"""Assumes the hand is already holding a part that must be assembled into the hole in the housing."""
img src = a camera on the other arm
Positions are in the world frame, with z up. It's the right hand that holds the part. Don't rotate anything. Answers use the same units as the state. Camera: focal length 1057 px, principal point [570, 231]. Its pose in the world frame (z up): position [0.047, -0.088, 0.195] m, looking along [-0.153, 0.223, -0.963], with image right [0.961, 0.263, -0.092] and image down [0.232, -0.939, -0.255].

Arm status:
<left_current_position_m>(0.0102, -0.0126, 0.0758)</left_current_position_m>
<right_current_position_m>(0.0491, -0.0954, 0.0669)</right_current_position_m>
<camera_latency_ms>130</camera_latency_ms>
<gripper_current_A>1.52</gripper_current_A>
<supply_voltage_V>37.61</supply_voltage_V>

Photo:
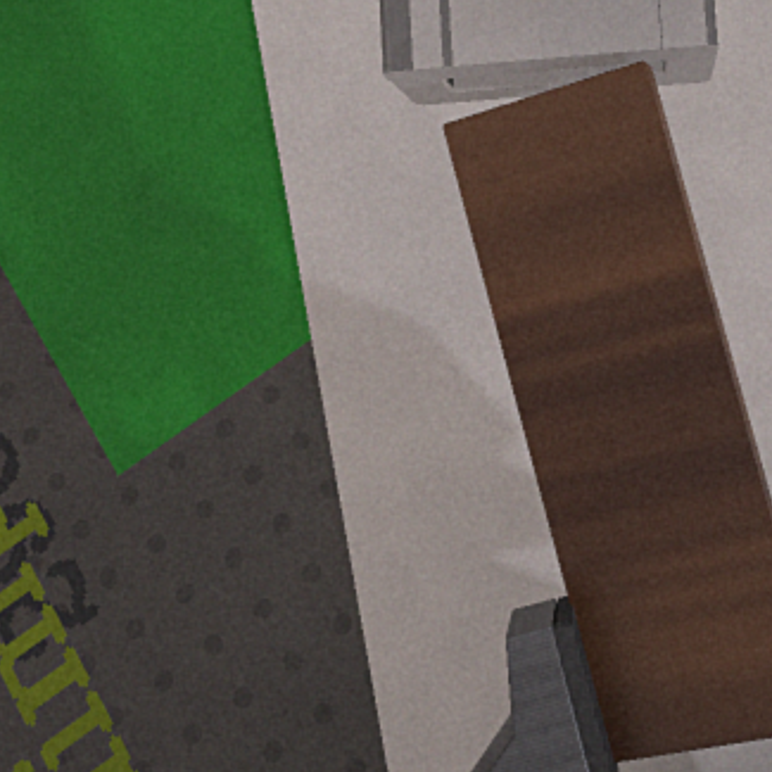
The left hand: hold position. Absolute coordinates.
(0.0102, -0.0126, 0.0758)
